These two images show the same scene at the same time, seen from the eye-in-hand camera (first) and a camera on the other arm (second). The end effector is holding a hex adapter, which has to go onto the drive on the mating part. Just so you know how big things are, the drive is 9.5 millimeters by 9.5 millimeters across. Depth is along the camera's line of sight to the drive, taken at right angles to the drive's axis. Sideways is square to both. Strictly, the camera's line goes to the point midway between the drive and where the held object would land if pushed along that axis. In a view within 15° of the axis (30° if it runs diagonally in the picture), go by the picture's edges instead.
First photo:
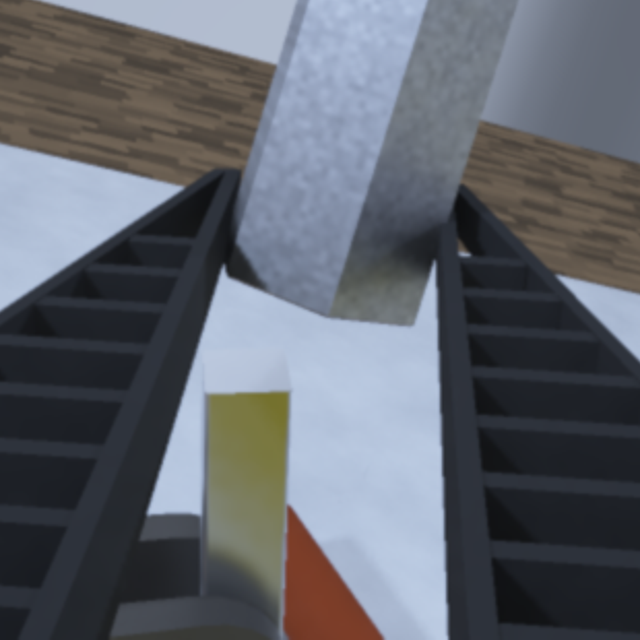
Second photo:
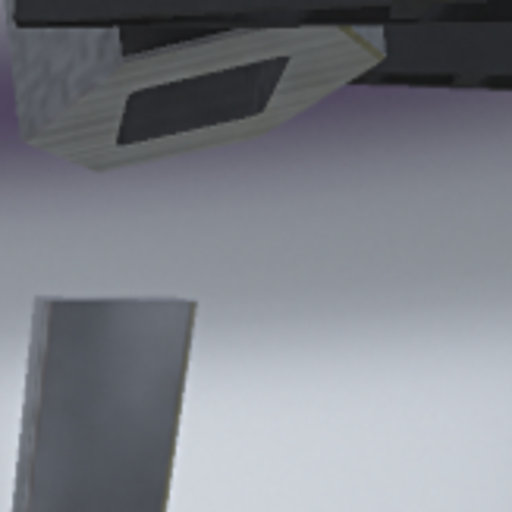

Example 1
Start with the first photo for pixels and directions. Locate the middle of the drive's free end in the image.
(245, 369)
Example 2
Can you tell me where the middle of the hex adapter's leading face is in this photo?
(313, 288)
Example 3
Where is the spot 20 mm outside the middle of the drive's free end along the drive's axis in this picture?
(249, 204)
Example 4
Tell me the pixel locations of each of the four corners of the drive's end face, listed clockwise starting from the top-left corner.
(202, 349), (284, 347), (292, 391), (204, 393)
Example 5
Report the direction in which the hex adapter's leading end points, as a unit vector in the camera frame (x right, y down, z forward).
[-0.30, 0.95, 0.10]
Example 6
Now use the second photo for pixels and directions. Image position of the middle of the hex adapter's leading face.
(197, 103)
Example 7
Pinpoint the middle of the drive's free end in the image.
(111, 298)
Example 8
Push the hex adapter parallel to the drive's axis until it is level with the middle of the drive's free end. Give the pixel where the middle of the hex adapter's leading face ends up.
(170, 296)
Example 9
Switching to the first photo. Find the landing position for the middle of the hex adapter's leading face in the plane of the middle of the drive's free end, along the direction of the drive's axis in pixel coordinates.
(309, 390)
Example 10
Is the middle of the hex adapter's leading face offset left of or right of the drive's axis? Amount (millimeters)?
7.1 mm right
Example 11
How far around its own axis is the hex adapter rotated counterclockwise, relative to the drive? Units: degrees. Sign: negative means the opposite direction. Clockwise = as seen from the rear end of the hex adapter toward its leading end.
-2
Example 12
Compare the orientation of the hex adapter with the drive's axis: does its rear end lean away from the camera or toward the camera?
away
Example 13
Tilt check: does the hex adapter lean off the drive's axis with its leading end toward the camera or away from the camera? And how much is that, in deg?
14° toward
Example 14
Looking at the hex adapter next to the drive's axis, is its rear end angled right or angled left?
right
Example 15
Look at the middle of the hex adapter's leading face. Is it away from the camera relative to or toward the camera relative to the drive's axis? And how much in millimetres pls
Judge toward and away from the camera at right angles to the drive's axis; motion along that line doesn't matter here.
4.1 mm toward
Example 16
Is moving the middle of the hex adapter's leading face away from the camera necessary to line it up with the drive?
yes
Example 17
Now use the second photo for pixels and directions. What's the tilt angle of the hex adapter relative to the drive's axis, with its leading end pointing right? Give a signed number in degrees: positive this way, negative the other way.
14
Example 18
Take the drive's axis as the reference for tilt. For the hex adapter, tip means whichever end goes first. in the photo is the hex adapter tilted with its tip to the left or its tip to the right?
right
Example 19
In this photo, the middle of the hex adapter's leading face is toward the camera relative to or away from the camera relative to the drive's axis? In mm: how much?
7.3 mm away
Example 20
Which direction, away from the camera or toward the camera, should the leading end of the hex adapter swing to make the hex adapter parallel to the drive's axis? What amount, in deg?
15° away
